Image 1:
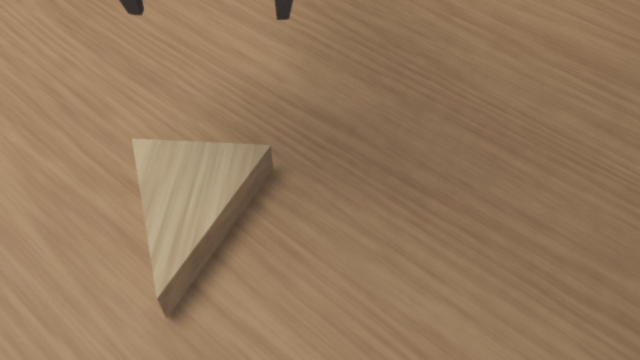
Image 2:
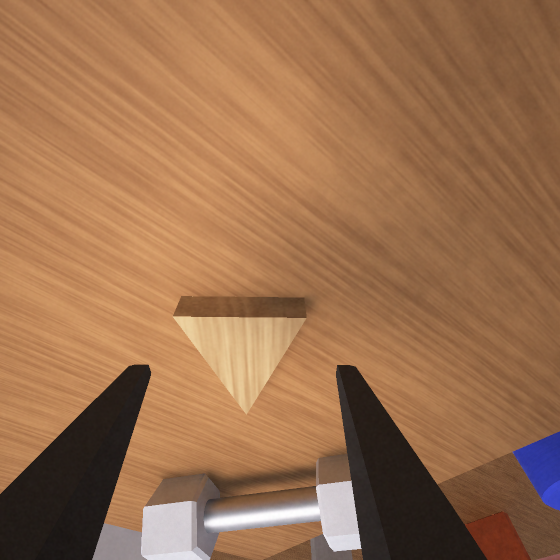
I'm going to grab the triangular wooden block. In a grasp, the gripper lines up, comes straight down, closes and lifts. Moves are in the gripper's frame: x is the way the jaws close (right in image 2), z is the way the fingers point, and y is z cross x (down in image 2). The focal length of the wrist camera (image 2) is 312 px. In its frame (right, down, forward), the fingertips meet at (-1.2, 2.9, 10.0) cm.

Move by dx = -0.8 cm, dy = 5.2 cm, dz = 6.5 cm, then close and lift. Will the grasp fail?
No
